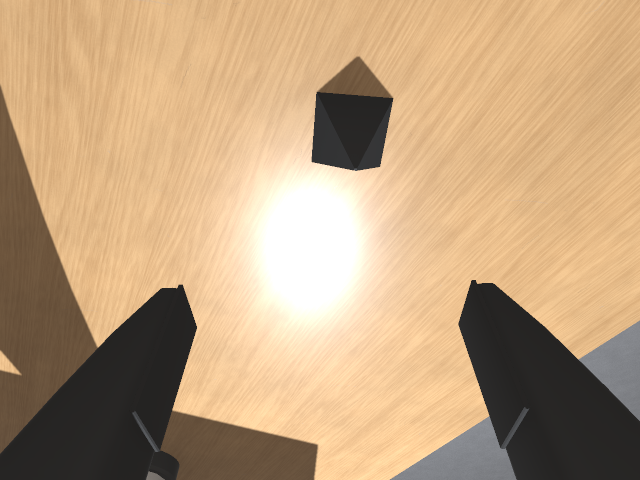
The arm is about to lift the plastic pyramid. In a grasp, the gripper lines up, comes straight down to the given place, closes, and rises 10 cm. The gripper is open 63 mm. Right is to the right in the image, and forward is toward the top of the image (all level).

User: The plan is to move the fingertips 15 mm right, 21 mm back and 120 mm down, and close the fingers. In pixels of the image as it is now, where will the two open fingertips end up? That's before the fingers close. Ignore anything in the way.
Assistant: (289, 153) and (416, 151)

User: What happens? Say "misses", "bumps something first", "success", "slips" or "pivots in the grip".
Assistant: success

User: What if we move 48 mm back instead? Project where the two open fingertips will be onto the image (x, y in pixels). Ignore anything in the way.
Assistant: (222, 412) and (428, 410)

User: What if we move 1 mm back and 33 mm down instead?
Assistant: (219, 224) and (432, 220)

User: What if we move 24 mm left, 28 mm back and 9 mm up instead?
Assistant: (113, 404) and (356, 402)

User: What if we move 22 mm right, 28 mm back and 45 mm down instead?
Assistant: (298, 265) and (473, 262)
